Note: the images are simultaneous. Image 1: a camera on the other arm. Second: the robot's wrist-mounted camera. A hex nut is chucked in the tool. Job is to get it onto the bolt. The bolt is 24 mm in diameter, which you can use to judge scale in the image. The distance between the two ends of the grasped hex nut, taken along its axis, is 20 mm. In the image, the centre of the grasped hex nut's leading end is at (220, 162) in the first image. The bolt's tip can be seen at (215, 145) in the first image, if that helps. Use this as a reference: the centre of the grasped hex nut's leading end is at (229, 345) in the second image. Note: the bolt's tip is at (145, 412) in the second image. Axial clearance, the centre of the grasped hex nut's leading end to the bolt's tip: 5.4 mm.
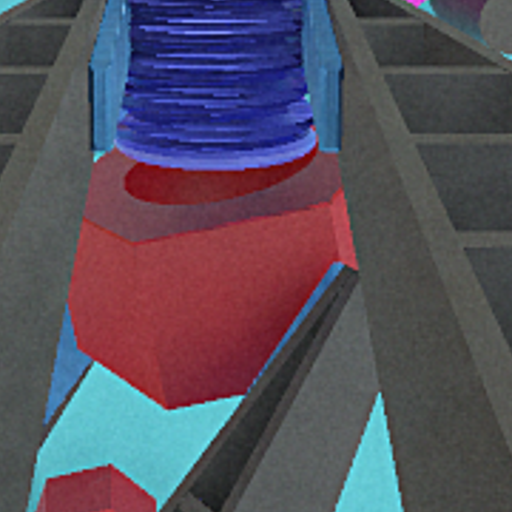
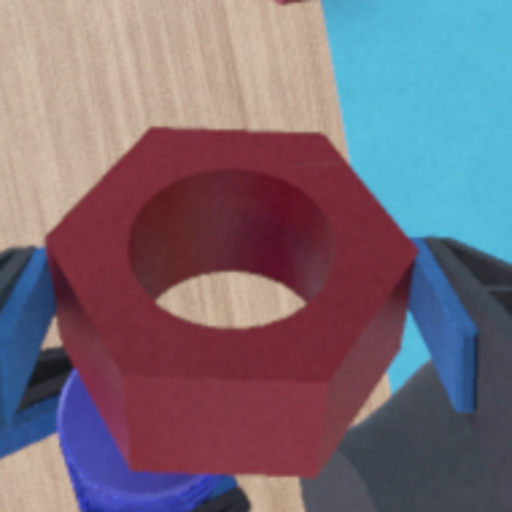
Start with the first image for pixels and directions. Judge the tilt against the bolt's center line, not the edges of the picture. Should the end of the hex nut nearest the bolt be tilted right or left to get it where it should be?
right

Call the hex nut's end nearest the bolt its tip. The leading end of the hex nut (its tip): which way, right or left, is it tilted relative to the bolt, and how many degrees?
Left, 11°

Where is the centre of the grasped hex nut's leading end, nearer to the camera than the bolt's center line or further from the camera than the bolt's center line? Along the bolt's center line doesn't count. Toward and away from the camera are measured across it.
further

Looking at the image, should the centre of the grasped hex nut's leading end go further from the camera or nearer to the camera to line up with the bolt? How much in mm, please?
nearer, 13 mm

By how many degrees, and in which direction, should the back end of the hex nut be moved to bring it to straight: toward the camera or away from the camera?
6°, toward the camera

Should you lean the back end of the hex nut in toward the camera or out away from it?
toward

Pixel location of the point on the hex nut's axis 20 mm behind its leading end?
(249, 309)

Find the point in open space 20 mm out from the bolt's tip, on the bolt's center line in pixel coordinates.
(214, 315)

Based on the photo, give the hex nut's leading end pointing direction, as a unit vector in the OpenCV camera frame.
[-0.18, -0.97, -0.18]

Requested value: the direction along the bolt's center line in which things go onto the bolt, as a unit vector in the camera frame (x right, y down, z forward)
[0.00, -1.00, -0.07]

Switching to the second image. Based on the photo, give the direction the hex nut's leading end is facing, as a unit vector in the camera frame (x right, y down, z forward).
[-0.03, 0.66, 0.75]

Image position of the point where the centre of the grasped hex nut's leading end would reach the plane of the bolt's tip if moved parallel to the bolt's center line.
(229, 361)

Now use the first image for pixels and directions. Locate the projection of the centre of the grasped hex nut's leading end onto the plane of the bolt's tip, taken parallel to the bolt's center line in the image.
(220, 119)

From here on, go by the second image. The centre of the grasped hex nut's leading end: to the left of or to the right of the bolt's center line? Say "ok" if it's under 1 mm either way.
right

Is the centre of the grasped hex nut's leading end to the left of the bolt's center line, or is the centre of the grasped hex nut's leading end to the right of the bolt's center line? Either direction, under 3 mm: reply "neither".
right
